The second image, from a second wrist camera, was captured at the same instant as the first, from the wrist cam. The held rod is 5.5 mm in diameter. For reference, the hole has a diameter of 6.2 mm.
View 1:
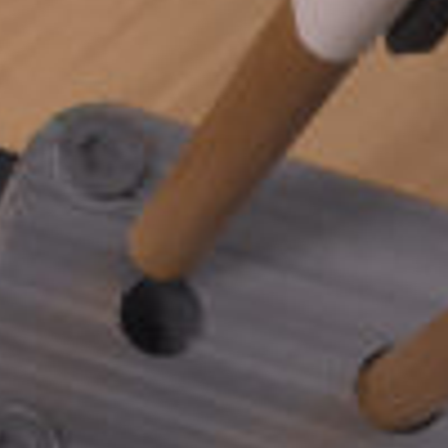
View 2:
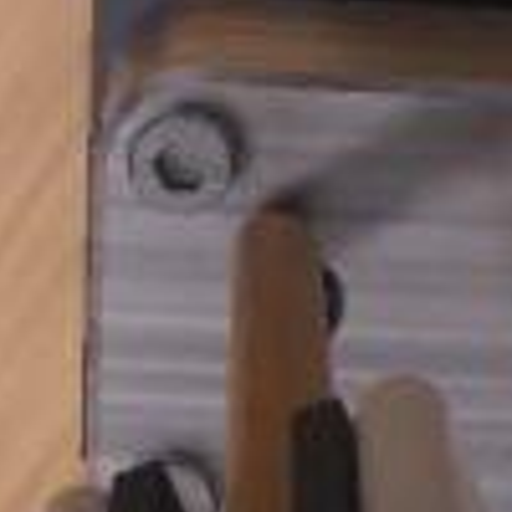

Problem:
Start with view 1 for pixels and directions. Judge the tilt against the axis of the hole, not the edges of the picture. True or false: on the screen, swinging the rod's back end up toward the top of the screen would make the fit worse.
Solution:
True
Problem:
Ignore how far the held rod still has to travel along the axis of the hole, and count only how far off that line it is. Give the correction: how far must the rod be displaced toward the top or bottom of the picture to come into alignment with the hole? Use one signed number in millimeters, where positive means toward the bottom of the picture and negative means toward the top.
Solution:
+4.5 mm
